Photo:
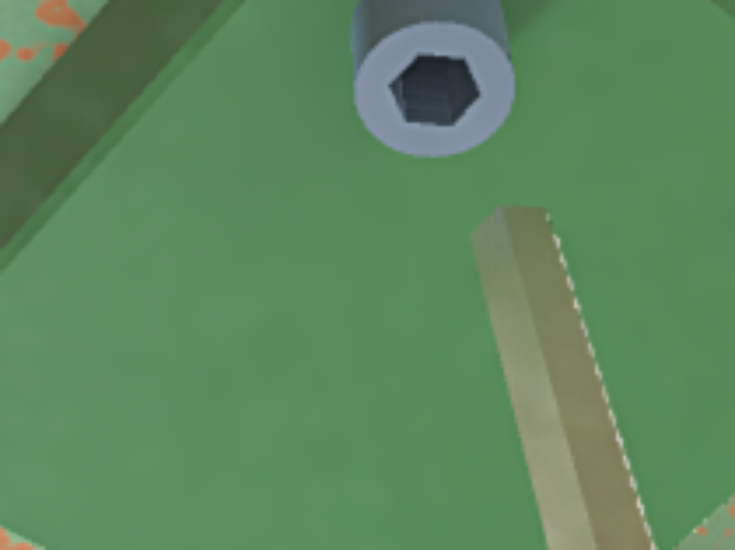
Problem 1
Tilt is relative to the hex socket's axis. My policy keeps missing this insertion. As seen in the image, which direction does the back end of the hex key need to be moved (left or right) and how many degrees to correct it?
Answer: Left, 4 degrees
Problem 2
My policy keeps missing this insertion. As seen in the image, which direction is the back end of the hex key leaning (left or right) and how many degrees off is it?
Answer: Right, 4 degrees
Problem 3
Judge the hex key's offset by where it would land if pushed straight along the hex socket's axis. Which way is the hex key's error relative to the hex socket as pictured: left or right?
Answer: Right
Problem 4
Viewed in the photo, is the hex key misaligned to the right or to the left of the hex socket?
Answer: Right
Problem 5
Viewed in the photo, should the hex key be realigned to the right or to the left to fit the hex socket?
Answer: Left
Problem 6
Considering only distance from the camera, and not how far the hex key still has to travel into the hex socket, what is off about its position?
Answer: It is too far from the camera
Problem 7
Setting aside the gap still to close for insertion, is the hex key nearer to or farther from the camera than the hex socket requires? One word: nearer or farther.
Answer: farther
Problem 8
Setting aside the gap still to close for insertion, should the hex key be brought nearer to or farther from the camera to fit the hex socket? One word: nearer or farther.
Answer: nearer
